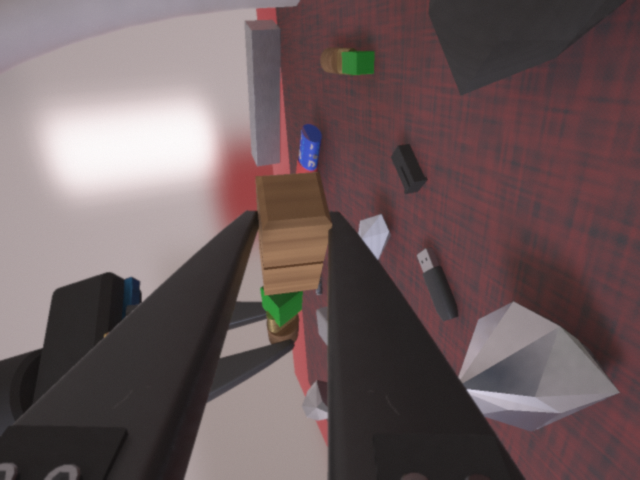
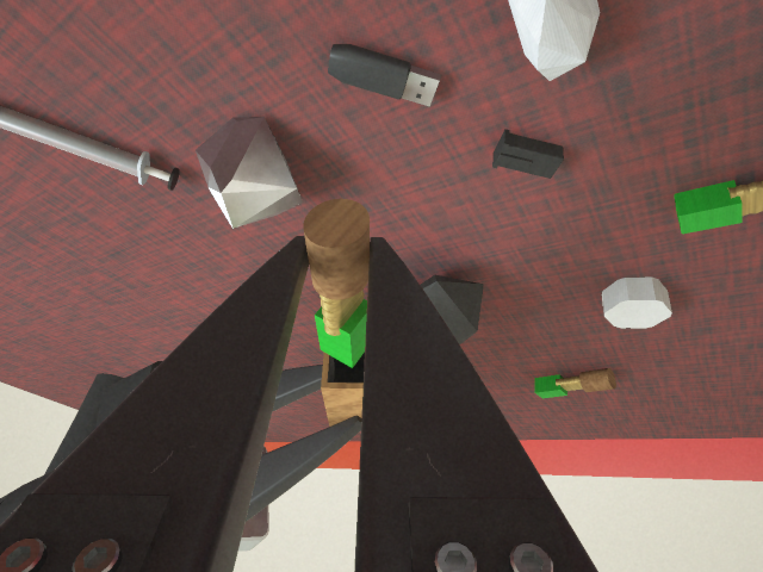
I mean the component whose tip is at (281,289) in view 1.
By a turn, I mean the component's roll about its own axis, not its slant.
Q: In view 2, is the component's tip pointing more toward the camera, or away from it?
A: Away
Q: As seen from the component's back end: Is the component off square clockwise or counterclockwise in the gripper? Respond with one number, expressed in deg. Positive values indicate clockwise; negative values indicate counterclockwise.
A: +31.3
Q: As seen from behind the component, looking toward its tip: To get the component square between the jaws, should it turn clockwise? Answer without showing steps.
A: No
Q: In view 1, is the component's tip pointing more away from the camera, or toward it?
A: Toward
